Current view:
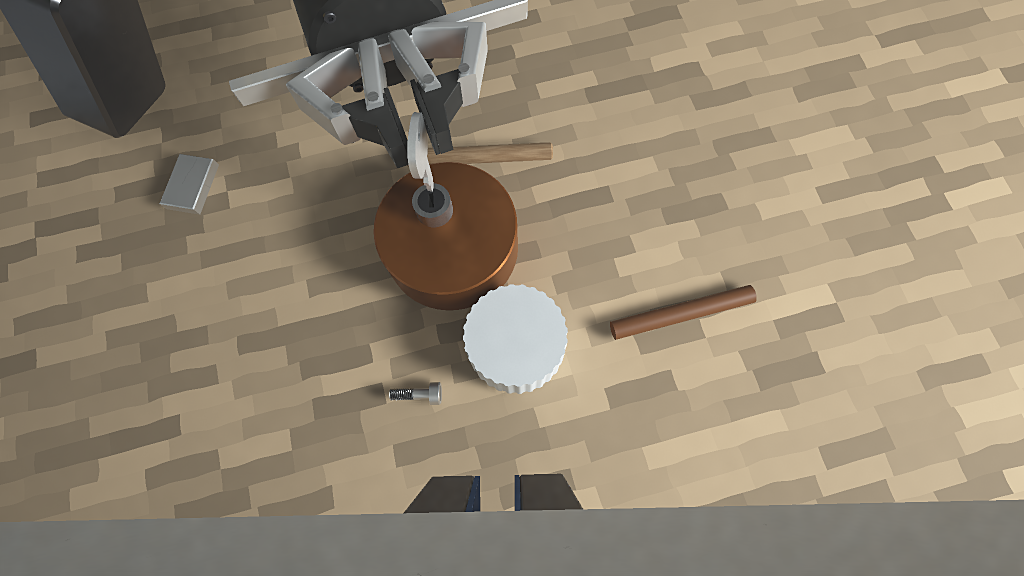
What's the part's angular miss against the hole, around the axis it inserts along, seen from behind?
9 degrees clockwise
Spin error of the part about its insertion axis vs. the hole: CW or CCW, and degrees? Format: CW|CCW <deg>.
CW 9
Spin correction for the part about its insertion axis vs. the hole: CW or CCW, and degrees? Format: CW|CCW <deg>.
CCW 9
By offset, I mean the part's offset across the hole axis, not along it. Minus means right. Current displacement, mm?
-1.6 mm
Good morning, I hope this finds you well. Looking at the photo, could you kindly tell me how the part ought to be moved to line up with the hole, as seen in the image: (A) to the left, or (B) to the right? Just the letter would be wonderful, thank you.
A
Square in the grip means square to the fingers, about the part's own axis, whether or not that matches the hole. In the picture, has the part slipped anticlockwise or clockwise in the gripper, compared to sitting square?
clockwise
